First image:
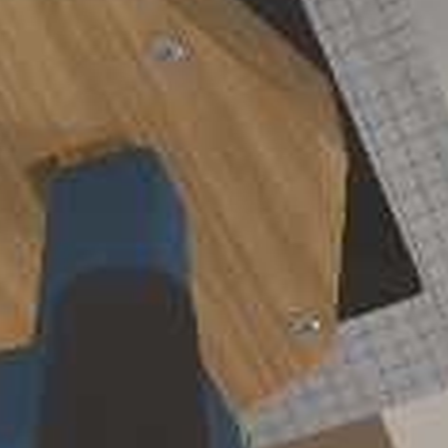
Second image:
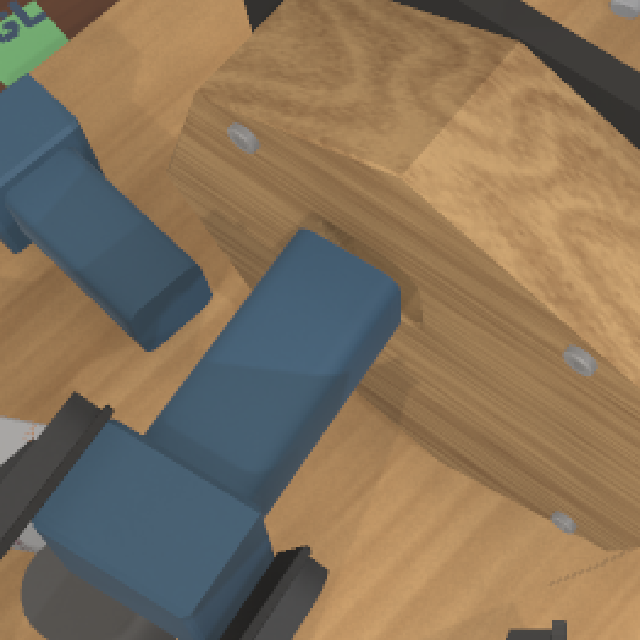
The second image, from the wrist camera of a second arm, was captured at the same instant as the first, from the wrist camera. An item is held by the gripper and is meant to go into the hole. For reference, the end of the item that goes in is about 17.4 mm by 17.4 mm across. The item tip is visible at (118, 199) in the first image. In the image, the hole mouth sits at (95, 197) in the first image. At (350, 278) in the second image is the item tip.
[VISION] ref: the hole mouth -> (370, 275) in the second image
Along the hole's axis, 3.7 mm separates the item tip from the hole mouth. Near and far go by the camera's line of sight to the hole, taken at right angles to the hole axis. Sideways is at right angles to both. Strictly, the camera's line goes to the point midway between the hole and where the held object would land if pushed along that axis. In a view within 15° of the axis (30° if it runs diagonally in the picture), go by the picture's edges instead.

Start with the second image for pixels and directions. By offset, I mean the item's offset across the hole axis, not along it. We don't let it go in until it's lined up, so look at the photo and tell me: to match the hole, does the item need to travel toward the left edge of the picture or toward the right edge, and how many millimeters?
Toward the right edge, 2.0 mm

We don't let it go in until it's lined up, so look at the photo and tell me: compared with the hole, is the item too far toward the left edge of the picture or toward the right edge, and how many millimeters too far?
Toward the left edge, 2.0 mm

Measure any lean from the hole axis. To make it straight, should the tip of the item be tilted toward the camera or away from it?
The tip should be tilted 3° toward the camera.

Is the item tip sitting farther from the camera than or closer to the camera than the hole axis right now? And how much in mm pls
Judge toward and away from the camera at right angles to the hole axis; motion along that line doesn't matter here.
closer, 4.1 mm

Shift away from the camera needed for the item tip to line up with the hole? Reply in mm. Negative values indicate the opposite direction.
4.1

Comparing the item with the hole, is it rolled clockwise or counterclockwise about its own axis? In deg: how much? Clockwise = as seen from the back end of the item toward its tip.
clockwise, 4 deg

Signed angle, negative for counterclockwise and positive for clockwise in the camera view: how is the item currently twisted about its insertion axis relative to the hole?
4°

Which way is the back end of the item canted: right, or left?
It's canted right.

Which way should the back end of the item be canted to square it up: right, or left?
It should be canted left.

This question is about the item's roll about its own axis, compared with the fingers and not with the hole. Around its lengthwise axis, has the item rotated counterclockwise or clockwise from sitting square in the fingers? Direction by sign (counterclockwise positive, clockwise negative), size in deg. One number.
21
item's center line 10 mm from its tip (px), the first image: (117, 243)
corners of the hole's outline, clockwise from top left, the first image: (17, 171), (122, 134), (171, 222), (69, 255)
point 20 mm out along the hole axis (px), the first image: (82, 277)
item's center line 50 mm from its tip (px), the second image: (143, 562)
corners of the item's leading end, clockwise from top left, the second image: (296, 222), (400, 282), (400, 330), (303, 274)
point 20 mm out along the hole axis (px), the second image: (285, 374)
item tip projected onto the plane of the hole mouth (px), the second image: (365, 260)
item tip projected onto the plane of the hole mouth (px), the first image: (120, 186)
